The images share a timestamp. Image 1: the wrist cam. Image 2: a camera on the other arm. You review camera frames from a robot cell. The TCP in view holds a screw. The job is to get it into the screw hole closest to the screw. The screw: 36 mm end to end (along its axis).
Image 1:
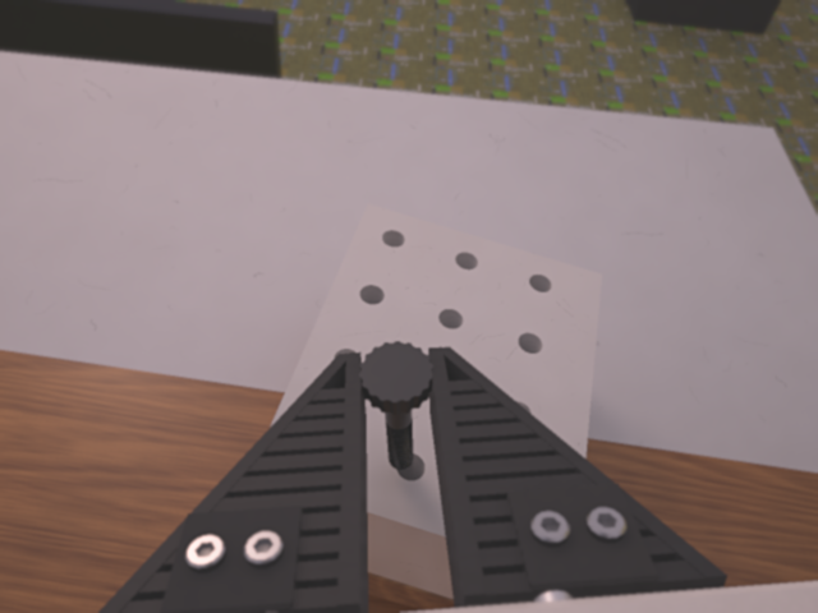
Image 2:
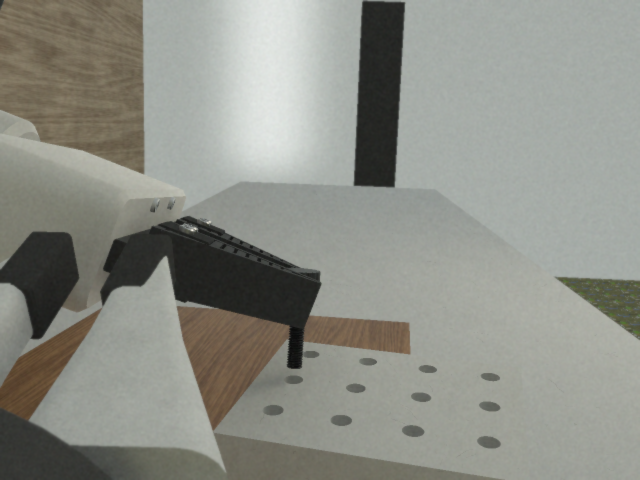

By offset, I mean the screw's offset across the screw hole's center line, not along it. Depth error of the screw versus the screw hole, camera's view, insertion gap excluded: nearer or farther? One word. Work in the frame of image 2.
farther
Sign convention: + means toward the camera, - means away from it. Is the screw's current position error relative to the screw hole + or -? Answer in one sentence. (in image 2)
The error is -.
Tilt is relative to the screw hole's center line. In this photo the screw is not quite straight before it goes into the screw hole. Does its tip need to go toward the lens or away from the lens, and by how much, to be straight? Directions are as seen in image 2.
Away from the lens, 10°
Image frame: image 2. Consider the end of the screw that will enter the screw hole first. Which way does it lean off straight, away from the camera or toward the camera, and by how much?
Toward the camera, 10°
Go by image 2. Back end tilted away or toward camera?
away
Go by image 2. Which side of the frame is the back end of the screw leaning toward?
Right
